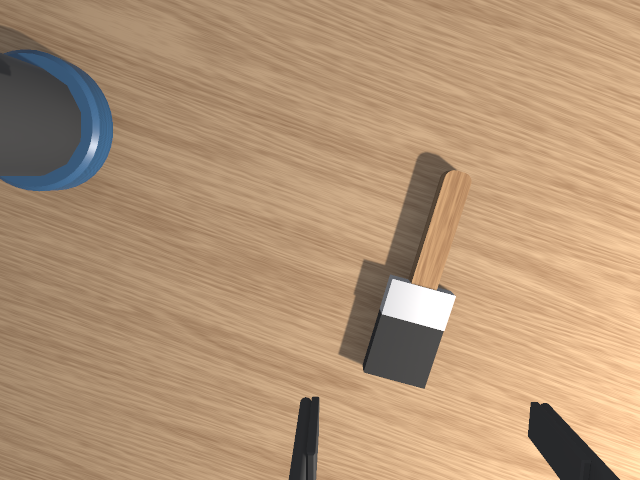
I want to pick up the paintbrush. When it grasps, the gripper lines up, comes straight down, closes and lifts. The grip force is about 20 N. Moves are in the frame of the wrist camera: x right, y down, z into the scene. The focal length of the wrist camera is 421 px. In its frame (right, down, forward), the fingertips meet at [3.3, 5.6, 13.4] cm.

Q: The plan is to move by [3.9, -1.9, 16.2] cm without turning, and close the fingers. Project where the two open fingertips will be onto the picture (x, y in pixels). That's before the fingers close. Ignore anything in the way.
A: [374, 292] and [469, 293]

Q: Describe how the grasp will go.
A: It's held firmly, and lifts cleanly.

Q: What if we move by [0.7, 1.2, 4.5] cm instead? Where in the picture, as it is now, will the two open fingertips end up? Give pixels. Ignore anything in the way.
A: [335, 397] and [491, 401]

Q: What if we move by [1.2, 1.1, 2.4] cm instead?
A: [351, 415] and [529, 419]

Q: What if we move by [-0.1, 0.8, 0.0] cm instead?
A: [314, 439] and [524, 445]

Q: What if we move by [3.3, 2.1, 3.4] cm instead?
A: [400, 430] and [568, 435]

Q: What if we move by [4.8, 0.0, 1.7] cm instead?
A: [452, 394] and [639, 398]
